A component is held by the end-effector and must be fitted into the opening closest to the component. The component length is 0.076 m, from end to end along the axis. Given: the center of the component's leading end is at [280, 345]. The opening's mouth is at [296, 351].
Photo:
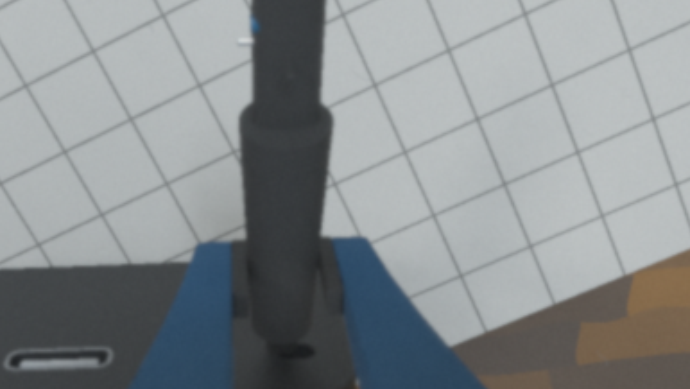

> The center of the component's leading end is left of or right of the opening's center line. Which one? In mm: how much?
3 mm left
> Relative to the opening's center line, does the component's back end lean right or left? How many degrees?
2° right
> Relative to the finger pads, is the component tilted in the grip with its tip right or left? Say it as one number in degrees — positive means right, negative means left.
-1
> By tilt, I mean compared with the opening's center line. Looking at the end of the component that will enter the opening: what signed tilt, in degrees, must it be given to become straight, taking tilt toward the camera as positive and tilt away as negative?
21°
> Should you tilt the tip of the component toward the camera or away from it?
toward
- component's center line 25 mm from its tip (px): [282, 247]
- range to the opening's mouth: 17.5 cm
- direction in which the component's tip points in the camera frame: [0.04, 0.72, 0.69]
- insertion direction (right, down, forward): [0.05, 0.92, 0.38]
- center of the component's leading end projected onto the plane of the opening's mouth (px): [280, 349]
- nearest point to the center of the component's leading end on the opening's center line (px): [296, 346]
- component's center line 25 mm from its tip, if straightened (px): [277, 216]
